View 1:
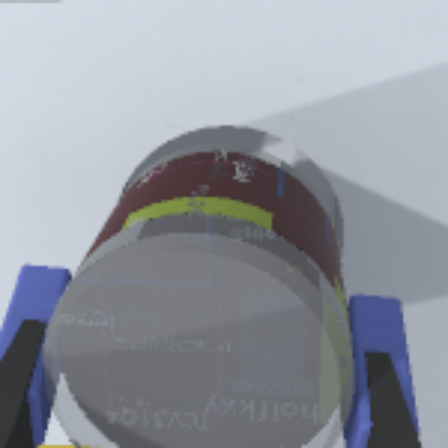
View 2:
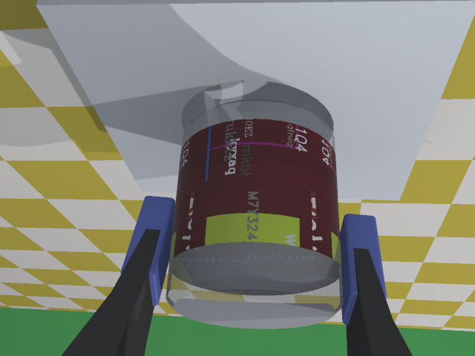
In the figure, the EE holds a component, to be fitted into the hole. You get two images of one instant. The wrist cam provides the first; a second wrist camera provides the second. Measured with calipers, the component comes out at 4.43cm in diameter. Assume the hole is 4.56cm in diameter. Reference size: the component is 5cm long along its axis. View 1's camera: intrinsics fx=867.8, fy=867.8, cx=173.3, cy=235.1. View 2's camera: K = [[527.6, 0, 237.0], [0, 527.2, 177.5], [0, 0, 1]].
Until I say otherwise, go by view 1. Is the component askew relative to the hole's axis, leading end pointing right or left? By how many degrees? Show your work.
Leading end at (222,252)
50 mm back along its center line: (193,384)
If it were straight, that would be at (209,386)
The difference has a component of 15.5 px left
At about 7.16 px/mm, that's 15.5 / 7.16 = 2.2 mm
Its back end leans asin(2.2 / 50) = 3° that way, so its leading end points right
Answer: Right, 3 degrees

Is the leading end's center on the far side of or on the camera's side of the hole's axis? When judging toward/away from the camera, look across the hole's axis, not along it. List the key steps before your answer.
View 1: leading end at (222,252), hole at (227,238)
View 2: leading end at (258,139), hole at (256,128)
Let g be the gap along the axis, d the offset away from view 1's camera, and s the offset to the right in view 1
s ≈ -0.7 mm
In view 1 it looks 2.8 mm out along the axis: 0.36 g + 0.93 d + 0.01 s = 2.8
In view 2 it looks 3.4 mm out along the axis: 0.84 g - 0.55 d + 0.01 s = 3.4
Solving: g = 4.8 mm, d = 1.2 mm
Answer: Far side
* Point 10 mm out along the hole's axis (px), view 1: (225,257)
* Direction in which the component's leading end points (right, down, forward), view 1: [0.13, -0.35, 0.93]
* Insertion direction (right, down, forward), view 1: [0.09, -0.36, 0.93]
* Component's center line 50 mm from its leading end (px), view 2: (253,309)
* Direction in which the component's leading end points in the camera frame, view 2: [0.04, -0.88, 0.46]
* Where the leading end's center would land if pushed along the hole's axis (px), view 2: (259,126)
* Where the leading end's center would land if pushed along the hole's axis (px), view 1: (223,243)
